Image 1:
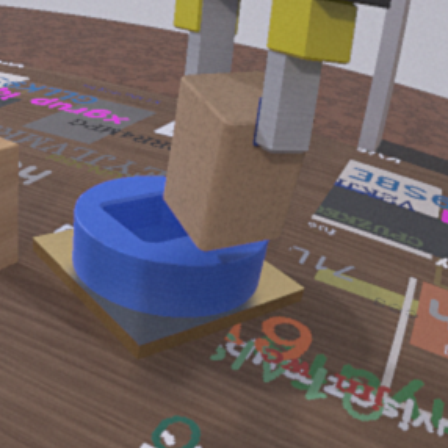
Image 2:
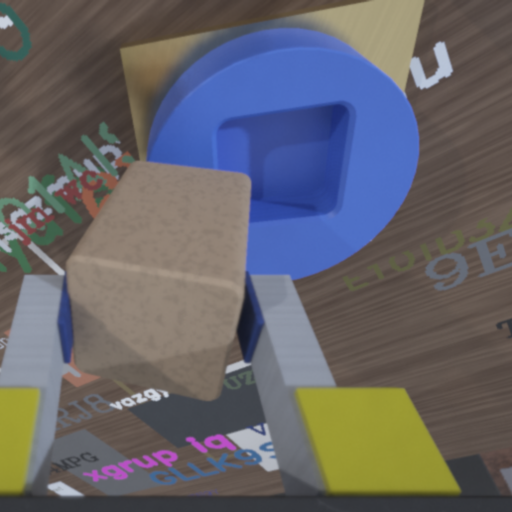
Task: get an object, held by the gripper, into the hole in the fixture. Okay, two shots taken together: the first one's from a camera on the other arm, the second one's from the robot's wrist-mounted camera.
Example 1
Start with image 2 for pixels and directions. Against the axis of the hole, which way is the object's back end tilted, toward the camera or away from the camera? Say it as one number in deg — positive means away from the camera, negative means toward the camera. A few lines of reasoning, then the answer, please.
Leading end at (183, 219)
50 mm back along its center line: (151, 321)
If it were straight, that would be at (187, 336)
The difference has a component of 18.1 px toward the camera
At about 2.95 px/mm, that's 18.1 / 2.95 = 6.1 mm
Its back end leans asin(6.1 / 50) = 7° that way, so its leading end points away from the camera
Final answer: -7
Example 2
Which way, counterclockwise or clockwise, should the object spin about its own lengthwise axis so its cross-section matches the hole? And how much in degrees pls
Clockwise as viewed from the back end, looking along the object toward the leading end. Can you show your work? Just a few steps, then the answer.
Across its leading end, its midline runs from (130, 212) to (238, 227)
Matched to the hole, that would run from (131, 221) to (239, 218)
So it's rolled about 11° clockwise
Final answer: 11 degrees counterclockwise
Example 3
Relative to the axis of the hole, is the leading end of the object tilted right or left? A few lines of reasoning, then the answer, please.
Leading end at (183, 219)
50 mm back along its center line: (151, 321)
If it were straight, that would be at (187, 336)
The difference has a component of 30.2 px left
At about 4.13 px/mm, that's 30.2 / 4.13 = 7.3 mm
Its back end leans asin(7.3 / 50) = 8° that way, so its leading end points right
Final answer: right
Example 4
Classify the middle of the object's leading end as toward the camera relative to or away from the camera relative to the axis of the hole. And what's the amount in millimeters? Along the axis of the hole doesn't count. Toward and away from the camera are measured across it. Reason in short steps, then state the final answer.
Image 2: leading end at (183, 219), hole at (279, 173)
Image 1: leading end at (221, 216), hole at (160, 214)
Let g be the gap along the axis, d the offset away from image 2's camera, and s the offset to the right in image 2
s ≈ -33.0 mm
In image 2 it looks 1.4 mm out along the axis: 0.51 g + 0.84 d + 0.18 s = 1.4
In image 1 it looks 2.4 mm out along the axis: 0.9 g + 0.32 d + 0.3 s = 2.4
Solving: g = 13.5 mm, d = 0.6 mm
Final answer: 0.6 mm away
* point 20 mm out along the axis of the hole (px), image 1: (165, 173)
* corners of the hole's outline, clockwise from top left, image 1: (99, 204), (169, 190), (222, 225), (148, 243)
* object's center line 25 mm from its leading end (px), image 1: (233, 164)
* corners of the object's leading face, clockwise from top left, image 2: (131, 161), (249, 175), (229, 272), (129, 255)
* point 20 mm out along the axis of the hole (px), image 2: (293, 205)
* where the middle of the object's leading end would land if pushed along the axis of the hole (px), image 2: (182, 198)
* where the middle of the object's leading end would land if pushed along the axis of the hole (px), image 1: (216, 245)
